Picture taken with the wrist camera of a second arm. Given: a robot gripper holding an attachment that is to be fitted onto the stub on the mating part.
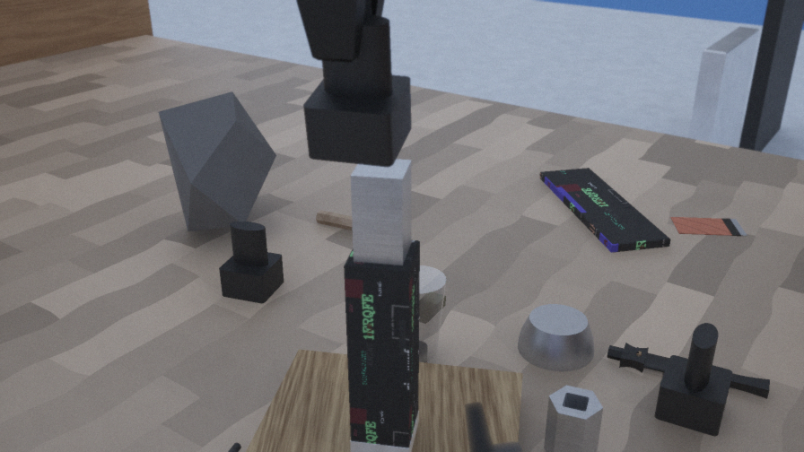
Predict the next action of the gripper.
Swing the attachment's tail end 9.3° farther from the camera, pivoting on its leading end. Turn it 3.9° counterclockwise, as seen from its tail end. Shift the attachment 7 mm right and 14 mm farther from the camera. Then guide it straight on.
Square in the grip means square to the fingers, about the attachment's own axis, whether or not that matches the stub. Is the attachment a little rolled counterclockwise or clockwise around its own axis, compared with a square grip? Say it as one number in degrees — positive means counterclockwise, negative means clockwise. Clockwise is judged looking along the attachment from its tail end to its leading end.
0.1
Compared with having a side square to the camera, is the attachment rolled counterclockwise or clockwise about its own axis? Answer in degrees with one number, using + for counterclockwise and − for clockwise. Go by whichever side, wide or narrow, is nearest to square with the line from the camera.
-18.4
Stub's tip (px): [381, 167]
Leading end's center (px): [361, 142]
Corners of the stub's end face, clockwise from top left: [362, 156], [411, 160], [402, 179], [350, 175]
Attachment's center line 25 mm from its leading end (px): [357, 72]
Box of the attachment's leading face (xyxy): [307, 119, 412, 168]
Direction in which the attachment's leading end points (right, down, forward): [0.03, 0.82, 0.58]
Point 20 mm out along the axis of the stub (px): [380, 113]
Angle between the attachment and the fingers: 9.4°
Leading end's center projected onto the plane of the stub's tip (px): [362, 182]
